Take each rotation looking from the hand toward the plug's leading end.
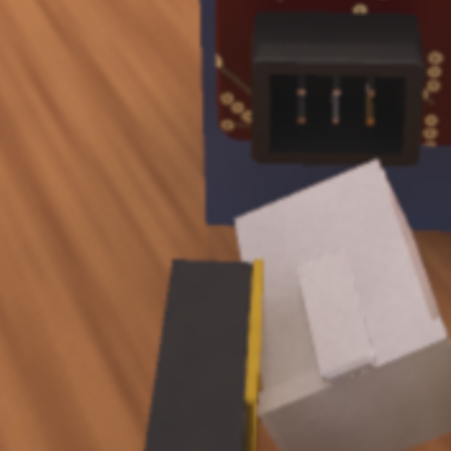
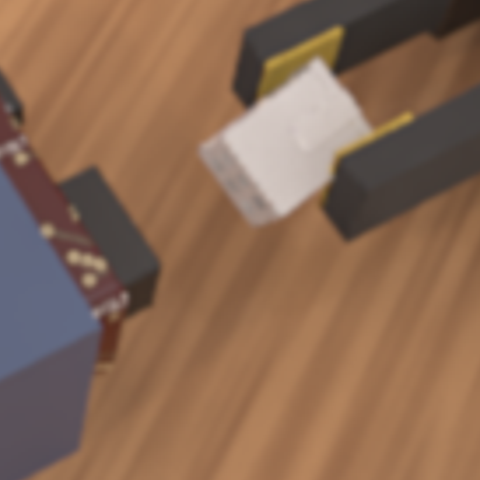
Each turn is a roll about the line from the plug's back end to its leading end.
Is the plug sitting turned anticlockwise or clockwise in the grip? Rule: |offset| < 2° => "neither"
Anticlockwise
